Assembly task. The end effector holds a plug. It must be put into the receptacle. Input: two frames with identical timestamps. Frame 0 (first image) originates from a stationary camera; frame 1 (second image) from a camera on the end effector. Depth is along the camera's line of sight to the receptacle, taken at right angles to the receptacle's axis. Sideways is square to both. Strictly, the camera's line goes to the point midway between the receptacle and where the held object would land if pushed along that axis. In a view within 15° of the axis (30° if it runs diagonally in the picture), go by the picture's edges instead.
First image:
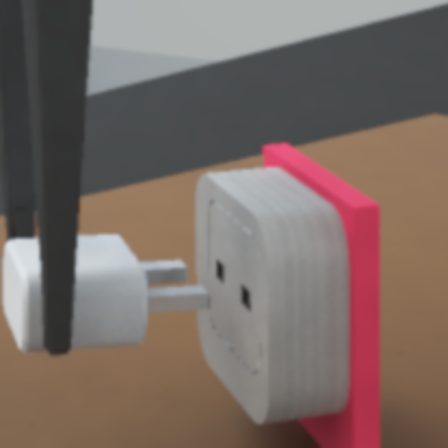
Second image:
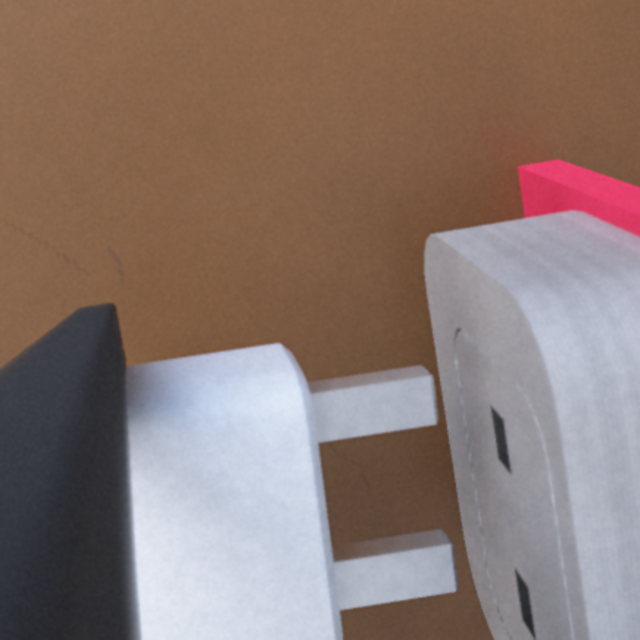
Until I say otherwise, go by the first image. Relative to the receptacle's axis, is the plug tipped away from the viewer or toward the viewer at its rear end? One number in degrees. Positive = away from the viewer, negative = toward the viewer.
1
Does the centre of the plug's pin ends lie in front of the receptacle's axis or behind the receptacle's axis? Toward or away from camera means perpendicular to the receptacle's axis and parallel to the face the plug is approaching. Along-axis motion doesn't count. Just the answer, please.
Behind
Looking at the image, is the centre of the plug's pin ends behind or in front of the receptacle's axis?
Behind
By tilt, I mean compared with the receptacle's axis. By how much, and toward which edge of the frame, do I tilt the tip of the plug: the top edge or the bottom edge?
3° toward the top edge
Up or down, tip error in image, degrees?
Down 3°
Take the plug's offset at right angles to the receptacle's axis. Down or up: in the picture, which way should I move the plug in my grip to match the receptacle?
down
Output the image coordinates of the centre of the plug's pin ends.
(195,283)
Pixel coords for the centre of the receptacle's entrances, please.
(232,284)
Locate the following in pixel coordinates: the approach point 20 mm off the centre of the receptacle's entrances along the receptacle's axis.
(155,293)
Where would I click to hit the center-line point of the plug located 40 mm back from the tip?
(38,293)
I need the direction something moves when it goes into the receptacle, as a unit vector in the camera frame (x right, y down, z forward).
[0.94, -0.04, 0.33]
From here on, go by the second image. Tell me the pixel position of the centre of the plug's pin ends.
(442,477)
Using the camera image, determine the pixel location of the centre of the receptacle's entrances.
(513,522)
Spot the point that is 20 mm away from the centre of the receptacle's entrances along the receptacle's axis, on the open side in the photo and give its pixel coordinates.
(357,548)
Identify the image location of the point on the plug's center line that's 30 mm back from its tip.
(209,513)
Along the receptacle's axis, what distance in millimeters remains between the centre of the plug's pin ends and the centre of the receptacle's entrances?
7.8 mm
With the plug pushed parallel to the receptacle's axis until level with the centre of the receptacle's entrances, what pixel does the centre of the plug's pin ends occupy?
(502,466)
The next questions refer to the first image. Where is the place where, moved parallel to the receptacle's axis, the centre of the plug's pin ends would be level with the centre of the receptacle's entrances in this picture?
(224,280)
